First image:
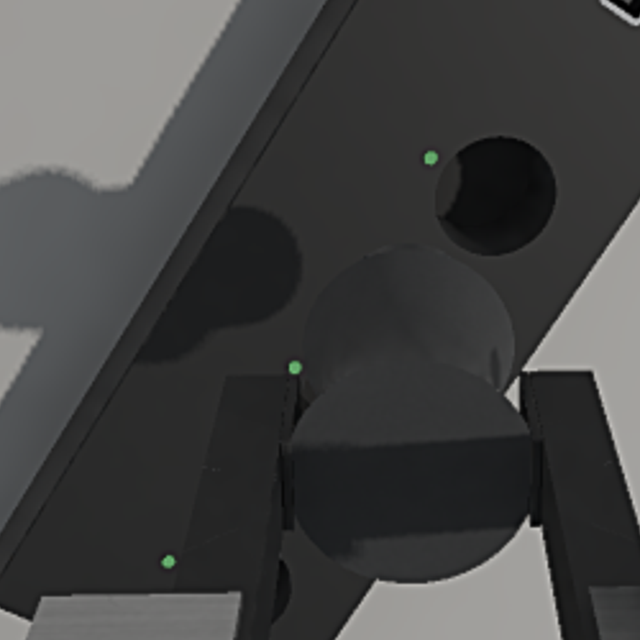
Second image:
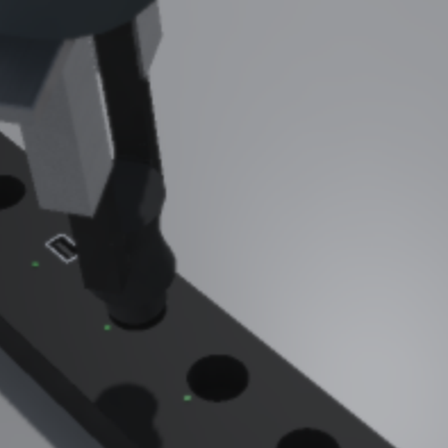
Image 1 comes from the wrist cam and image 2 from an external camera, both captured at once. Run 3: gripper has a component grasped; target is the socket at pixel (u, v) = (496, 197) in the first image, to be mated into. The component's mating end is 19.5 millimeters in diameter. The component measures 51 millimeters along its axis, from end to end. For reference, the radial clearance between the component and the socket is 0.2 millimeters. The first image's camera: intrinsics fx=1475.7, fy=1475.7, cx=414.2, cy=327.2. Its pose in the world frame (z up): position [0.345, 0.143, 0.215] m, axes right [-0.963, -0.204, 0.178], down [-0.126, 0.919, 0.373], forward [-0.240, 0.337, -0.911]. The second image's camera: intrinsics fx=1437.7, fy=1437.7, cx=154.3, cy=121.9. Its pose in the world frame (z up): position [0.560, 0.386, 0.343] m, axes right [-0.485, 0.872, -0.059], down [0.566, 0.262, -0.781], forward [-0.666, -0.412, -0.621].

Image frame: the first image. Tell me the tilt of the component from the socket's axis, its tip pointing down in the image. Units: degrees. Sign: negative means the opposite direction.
0

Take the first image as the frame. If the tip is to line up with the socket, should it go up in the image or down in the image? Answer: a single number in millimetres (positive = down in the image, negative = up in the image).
-7.3

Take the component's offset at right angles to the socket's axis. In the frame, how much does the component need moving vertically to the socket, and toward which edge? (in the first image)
7.3 mm, toward the top edge

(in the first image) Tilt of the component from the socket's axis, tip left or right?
Right

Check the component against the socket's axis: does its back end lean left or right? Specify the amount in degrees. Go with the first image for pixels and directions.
Left, 9°

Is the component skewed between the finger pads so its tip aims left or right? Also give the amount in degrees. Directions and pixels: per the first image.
0°
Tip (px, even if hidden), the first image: [407, 304]
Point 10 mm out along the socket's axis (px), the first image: [510, 216]
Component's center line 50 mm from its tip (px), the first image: [411, 471]
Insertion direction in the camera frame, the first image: [-0.18, -0.37, 0.91]
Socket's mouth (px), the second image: [137, 309]
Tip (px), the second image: [136, 299]
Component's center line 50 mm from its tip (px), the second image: [117, 197]
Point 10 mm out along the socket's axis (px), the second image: [135, 288]
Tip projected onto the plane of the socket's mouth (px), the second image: [141, 354]
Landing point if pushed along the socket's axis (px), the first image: [379, 247]

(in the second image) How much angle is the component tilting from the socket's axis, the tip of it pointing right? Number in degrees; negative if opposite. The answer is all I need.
3

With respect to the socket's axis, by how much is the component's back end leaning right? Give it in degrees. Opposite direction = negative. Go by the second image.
-3
